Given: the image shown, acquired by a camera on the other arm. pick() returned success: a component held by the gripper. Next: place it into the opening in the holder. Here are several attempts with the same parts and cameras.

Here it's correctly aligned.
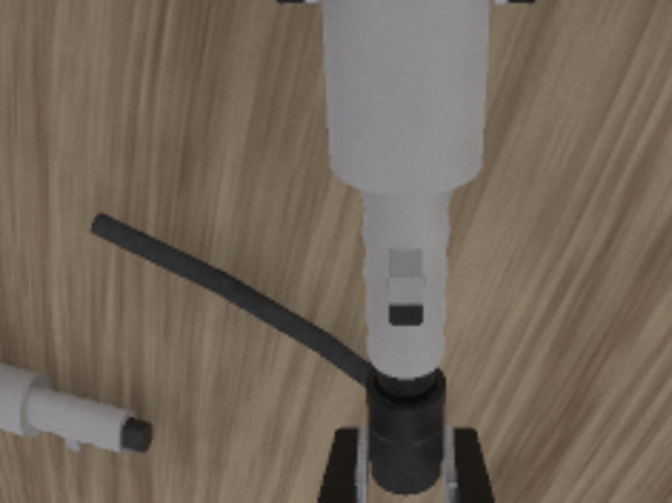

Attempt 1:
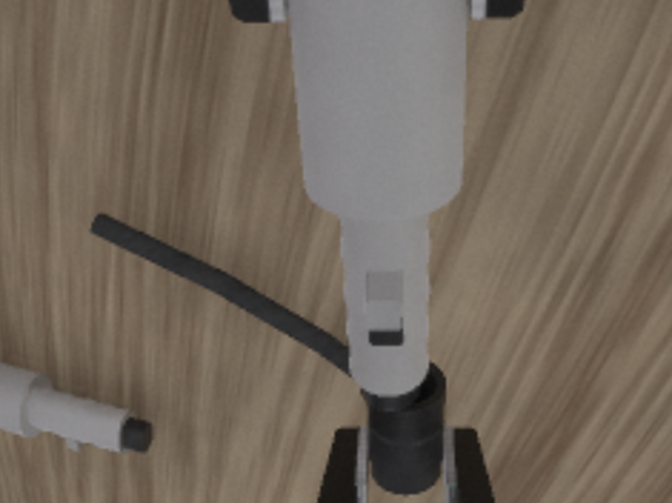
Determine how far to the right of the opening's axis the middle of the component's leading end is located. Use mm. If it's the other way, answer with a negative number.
-3

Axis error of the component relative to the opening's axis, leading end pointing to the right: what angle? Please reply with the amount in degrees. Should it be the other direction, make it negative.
1

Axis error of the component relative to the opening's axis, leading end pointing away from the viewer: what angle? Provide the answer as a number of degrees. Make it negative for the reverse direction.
3
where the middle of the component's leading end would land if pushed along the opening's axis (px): (390, 394)

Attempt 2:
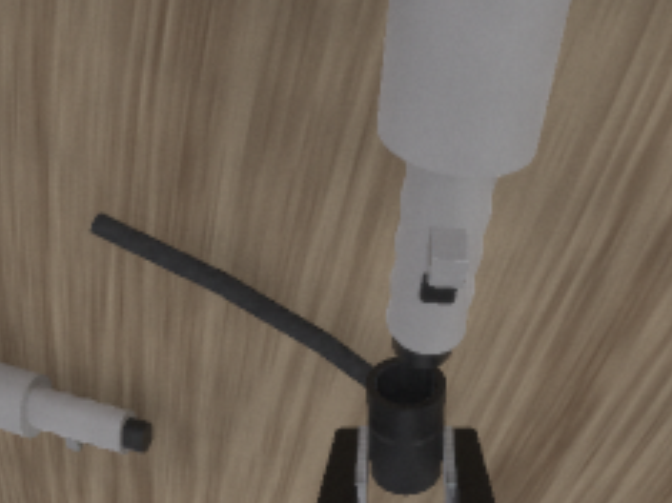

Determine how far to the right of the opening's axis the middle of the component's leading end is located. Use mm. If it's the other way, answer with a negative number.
3

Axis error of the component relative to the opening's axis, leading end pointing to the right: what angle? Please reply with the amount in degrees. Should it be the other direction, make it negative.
-6

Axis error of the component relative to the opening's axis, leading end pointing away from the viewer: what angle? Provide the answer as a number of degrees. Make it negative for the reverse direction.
6
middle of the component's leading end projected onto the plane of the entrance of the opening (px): (420, 381)

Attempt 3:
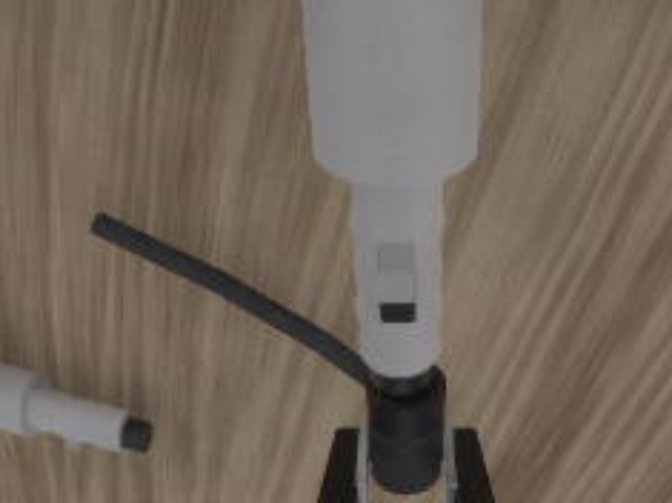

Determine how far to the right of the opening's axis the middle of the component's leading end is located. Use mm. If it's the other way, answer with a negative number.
-1

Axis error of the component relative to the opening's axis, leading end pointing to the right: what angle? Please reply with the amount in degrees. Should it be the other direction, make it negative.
1

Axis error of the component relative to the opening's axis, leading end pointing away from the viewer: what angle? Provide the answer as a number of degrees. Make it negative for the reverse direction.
2
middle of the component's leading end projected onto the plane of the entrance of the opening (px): (400, 400)

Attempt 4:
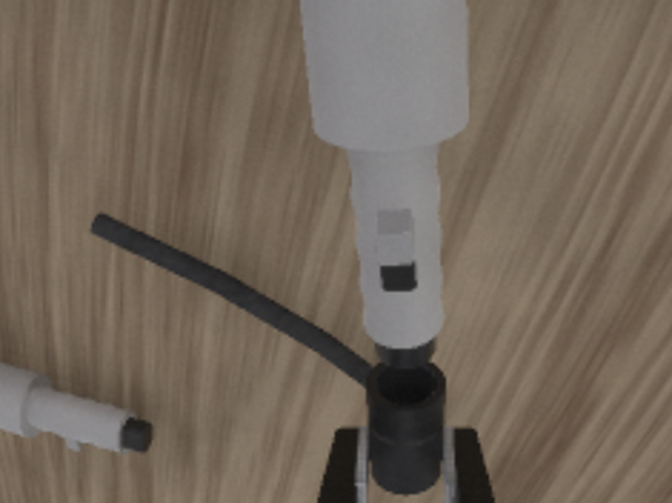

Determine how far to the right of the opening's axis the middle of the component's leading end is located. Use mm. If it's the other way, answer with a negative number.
0

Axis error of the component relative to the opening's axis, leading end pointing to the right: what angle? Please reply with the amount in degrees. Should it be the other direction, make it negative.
3

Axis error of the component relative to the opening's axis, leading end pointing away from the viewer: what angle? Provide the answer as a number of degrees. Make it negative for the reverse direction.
-1
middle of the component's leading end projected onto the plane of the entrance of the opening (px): (405, 382)

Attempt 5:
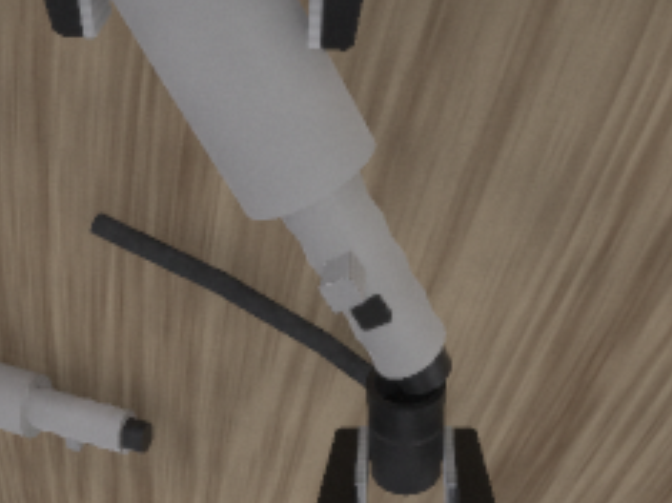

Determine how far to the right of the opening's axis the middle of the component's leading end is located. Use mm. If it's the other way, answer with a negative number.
3

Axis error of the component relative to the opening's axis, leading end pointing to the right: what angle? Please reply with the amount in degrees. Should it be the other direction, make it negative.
25

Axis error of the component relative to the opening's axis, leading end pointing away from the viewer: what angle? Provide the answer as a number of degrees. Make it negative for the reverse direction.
-2
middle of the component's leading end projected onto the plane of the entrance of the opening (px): (425, 383)

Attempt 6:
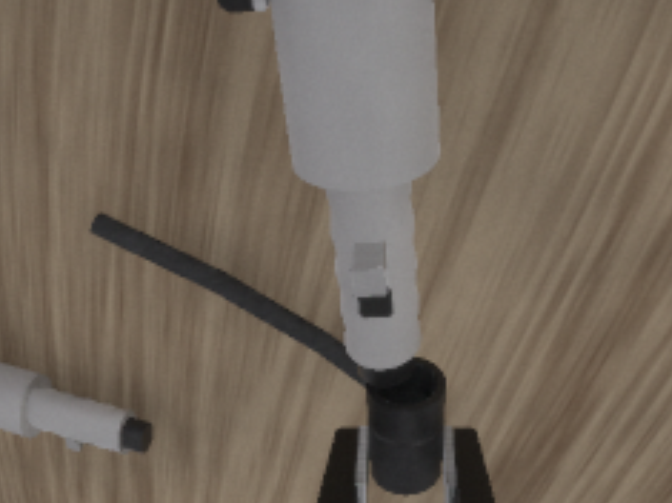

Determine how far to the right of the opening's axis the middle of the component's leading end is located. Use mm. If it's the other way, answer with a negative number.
-4

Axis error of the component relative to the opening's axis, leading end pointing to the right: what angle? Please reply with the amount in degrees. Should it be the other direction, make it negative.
3

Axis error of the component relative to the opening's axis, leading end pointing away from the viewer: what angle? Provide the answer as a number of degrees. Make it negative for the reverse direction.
0
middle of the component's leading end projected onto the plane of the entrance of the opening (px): (386, 370)

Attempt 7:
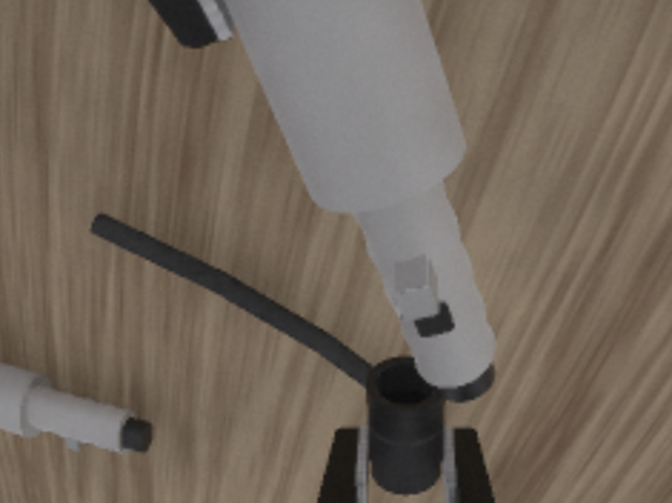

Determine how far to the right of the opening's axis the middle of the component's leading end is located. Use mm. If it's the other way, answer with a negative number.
10

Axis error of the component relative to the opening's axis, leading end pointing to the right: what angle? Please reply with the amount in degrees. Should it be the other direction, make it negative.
17

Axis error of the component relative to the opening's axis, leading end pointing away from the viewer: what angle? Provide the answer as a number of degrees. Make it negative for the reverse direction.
3
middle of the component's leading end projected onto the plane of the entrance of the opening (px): (464, 406)
